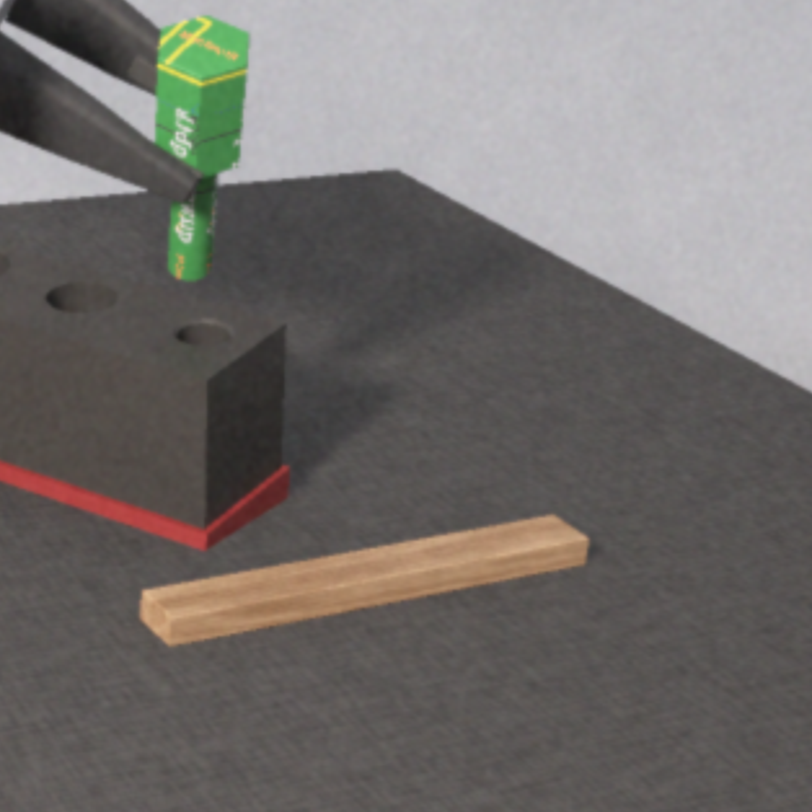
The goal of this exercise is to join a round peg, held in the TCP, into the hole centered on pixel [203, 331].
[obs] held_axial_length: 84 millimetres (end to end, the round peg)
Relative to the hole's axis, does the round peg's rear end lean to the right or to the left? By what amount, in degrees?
2 deg right
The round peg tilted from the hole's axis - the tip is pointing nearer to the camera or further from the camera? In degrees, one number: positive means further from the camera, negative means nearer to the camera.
18
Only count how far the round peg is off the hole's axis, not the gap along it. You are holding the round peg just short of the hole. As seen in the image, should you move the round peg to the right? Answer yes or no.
Yes
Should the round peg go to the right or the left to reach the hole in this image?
The right
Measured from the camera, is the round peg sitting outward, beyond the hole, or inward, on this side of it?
Outward
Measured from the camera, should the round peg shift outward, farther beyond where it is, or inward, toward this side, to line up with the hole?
Inward
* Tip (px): [189, 267]
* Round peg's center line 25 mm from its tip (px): [193, 206]
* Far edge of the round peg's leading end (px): [190, 255]
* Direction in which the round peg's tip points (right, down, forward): [0.00, 0.63, 0.78]
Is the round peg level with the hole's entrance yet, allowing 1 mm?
No
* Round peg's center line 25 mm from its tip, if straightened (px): [190, 192]
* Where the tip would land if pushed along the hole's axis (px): [189, 309]
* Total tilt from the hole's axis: 18 deg
